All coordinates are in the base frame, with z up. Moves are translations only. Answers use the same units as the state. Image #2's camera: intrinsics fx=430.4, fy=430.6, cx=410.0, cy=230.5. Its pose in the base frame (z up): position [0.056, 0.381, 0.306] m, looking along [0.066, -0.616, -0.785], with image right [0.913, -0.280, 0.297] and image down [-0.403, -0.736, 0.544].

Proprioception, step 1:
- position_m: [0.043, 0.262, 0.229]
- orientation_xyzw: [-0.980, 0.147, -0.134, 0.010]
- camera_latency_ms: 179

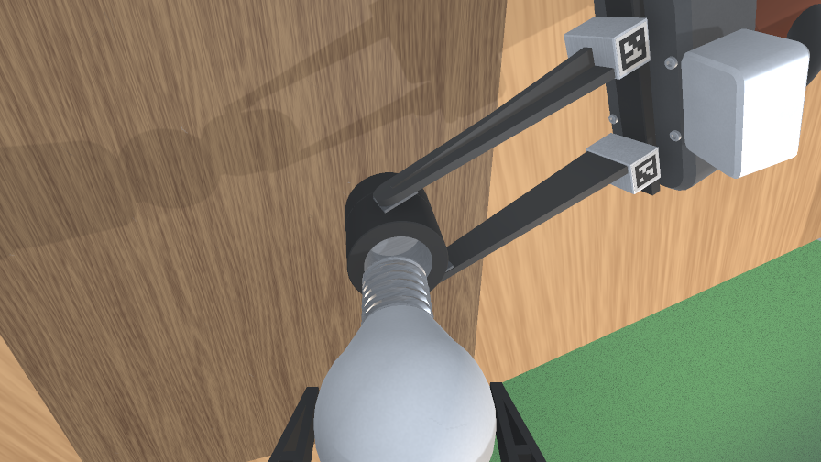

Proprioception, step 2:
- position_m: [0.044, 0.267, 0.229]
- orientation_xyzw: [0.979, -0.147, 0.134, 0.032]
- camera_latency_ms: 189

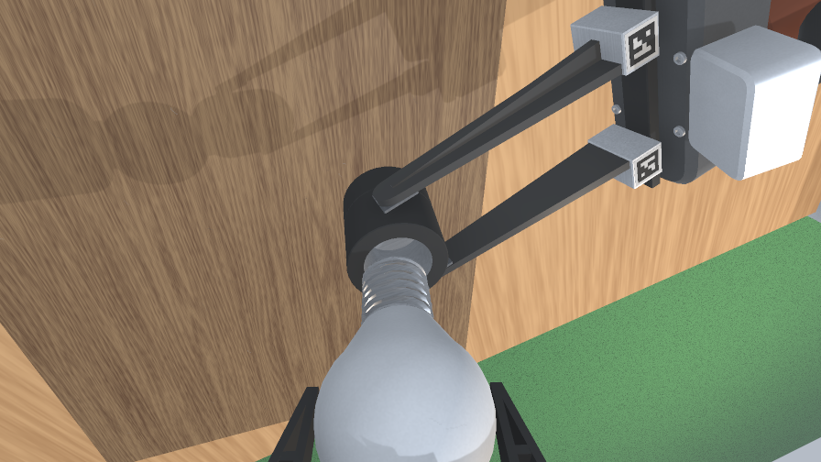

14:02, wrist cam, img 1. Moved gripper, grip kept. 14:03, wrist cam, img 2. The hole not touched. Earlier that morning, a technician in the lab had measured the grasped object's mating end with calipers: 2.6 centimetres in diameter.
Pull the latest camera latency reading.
189 ms

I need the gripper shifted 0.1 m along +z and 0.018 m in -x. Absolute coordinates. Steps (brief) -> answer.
Now at [0.044, 0.267, 0.229]
Move by [-0.018, 0.000, 0.100]
x: 0.044 - 0.018 = 0.026
y: 0.267 + 0.000 = 0.267
z: 0.229 + 0.100 = 0.329
Answer: [0.026, 0.267, 0.329]

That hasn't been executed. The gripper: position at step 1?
[0.043, 0.262, 0.229]
